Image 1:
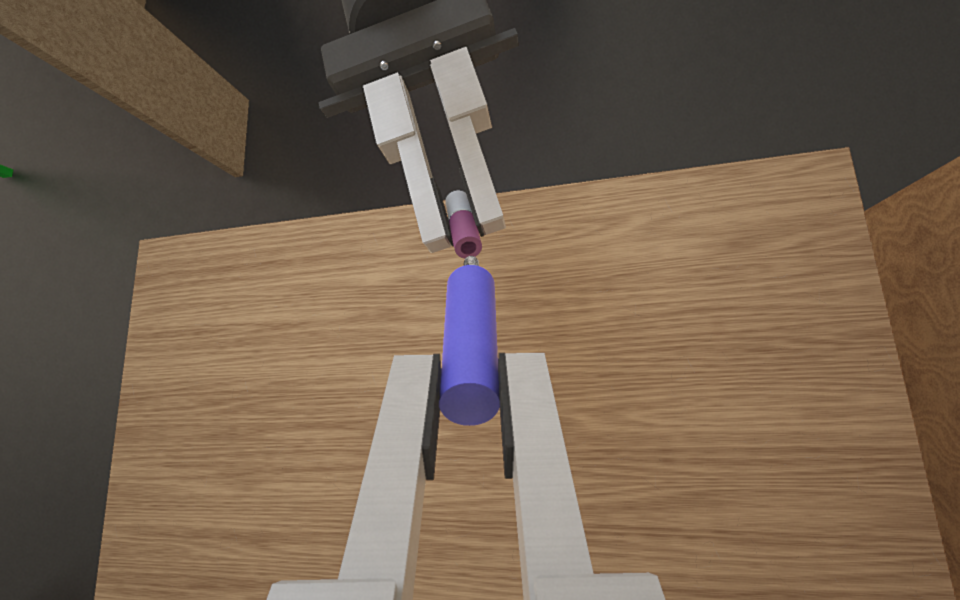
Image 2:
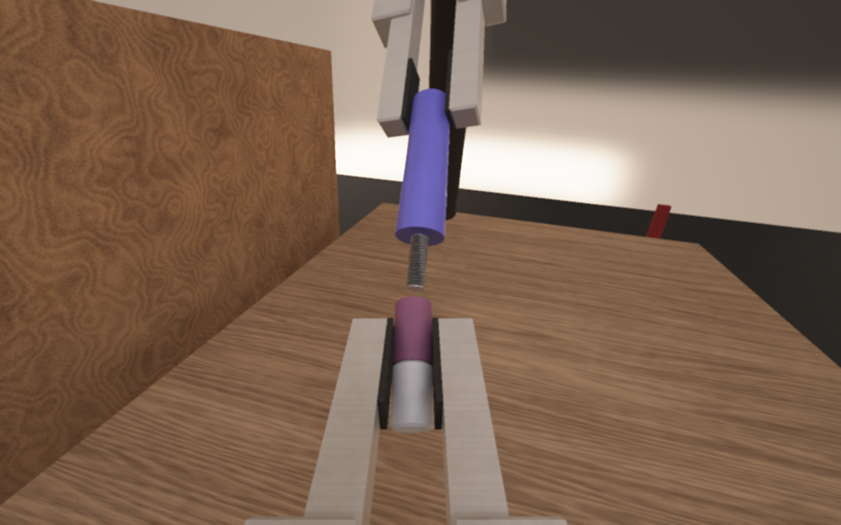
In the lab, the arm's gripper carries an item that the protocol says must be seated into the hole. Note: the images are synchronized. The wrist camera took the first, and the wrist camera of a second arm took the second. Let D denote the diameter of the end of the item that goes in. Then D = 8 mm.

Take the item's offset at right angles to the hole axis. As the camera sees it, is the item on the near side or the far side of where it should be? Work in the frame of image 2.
the far side
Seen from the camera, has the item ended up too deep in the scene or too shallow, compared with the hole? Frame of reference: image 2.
Too deep
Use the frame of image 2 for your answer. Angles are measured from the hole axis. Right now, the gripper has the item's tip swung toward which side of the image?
Left
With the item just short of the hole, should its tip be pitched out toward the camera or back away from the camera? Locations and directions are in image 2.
Out toward the camera
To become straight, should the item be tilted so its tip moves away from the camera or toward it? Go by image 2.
It should be tilted so its tip moves toward the camera.
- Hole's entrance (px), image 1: [468, 247]
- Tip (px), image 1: [471, 262]
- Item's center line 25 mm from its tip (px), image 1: [470, 287]
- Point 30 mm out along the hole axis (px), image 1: [477, 287]
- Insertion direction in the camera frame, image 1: [-0.17, -0.70, 0.69]
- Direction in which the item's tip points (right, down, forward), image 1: [-0.01, -0.54, 0.84]
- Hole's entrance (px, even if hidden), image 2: [413, 305]
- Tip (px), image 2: [415, 288]
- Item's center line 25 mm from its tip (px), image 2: [420, 233]
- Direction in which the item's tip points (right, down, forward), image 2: [-0.08, 0.94, -0.32]
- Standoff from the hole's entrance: 8.9 mm
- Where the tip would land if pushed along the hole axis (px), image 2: [415, 307]
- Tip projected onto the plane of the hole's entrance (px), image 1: [468, 251]
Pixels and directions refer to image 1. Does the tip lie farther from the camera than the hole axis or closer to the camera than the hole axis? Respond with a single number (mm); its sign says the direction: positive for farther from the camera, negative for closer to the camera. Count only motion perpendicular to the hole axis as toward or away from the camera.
2.6
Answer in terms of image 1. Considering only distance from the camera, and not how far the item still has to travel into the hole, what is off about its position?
It is too far from the camera
